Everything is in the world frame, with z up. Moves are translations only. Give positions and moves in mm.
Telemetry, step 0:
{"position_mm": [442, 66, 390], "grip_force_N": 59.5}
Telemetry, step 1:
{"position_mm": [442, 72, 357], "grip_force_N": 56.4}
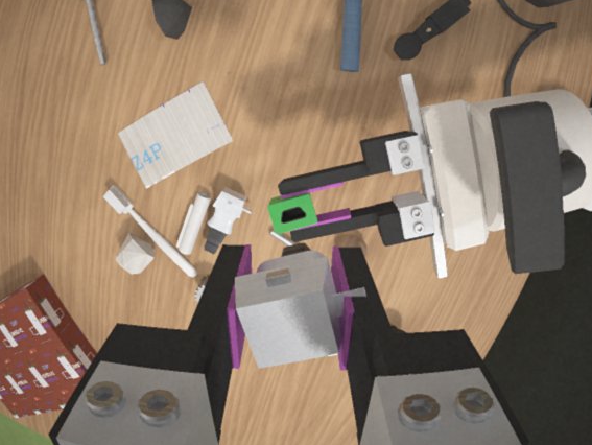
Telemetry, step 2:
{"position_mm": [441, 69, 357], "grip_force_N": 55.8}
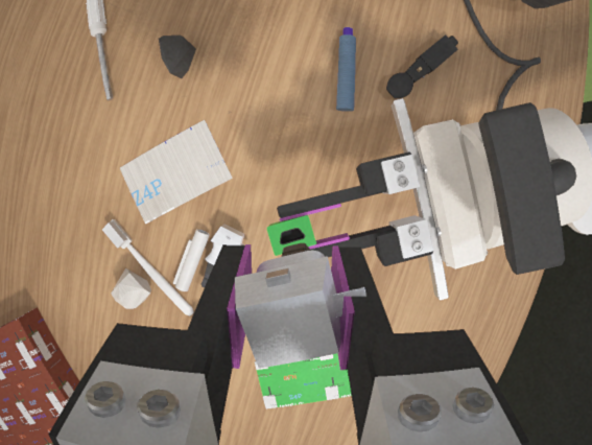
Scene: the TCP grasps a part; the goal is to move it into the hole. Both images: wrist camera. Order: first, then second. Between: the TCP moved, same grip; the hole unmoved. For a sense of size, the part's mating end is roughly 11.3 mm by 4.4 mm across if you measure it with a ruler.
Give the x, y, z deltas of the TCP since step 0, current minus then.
[-1, 3, -33]
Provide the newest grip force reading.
55.8 N
